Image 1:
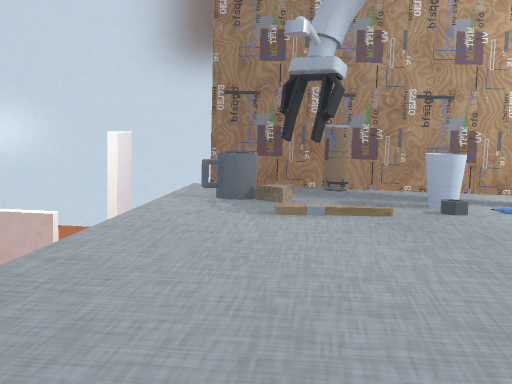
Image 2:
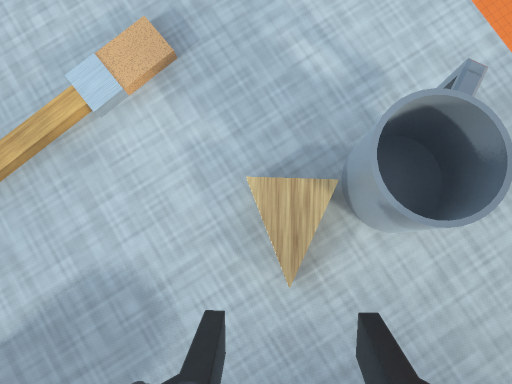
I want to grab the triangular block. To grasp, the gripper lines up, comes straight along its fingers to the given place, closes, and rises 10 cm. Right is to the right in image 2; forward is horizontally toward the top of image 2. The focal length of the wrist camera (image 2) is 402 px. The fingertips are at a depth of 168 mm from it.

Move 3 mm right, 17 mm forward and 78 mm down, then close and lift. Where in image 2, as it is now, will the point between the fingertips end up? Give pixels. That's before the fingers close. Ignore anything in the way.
(288, 278)

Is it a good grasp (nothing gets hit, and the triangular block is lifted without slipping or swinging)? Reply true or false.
false

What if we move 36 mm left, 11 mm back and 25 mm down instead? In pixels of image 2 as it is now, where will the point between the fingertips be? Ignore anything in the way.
(212, 346)

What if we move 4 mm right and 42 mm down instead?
(294, 316)
